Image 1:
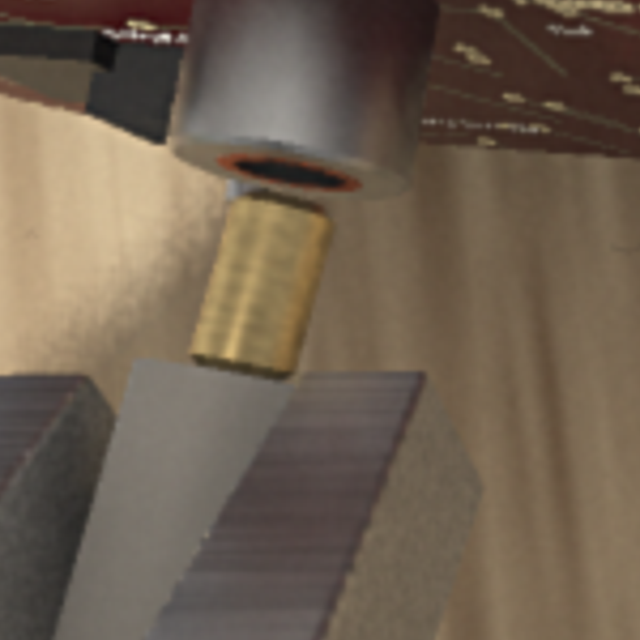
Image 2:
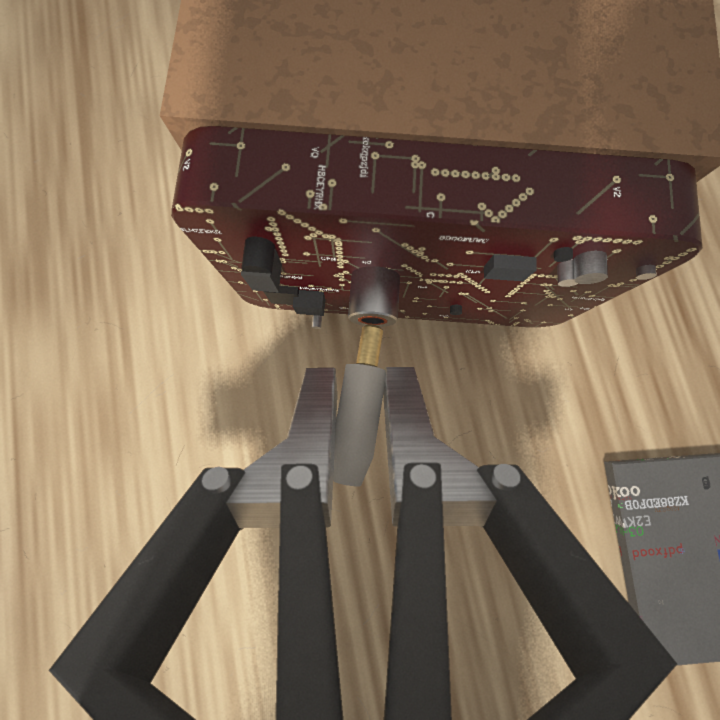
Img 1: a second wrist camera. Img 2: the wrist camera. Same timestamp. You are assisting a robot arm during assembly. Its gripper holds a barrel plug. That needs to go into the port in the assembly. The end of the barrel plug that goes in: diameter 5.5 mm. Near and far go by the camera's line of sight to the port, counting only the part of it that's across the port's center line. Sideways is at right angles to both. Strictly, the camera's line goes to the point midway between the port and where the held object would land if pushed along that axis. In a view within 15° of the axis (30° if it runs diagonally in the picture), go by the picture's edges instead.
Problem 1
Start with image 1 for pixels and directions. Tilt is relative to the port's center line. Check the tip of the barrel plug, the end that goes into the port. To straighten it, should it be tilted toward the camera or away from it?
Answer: Away from it
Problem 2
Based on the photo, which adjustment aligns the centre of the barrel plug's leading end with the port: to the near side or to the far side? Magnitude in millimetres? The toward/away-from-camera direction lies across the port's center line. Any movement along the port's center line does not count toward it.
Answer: 0 mm
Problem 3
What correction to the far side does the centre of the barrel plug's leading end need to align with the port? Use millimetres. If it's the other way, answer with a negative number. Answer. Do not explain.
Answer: 0
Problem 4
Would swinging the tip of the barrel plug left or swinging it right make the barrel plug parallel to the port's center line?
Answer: Left
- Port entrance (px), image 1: [291, 173]
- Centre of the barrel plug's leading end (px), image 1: [289, 199]
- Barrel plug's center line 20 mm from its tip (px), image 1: [197, 529]
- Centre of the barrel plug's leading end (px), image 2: [373, 326]
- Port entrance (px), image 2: [372, 320]
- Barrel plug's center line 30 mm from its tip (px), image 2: [353, 444]
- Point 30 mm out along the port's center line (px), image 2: [364, 439]
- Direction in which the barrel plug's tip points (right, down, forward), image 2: [0.16, -0.97, 0.17]
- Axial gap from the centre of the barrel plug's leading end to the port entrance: 2 mm
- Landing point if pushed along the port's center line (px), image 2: [373, 320]
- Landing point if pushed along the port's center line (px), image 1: [293, 173]
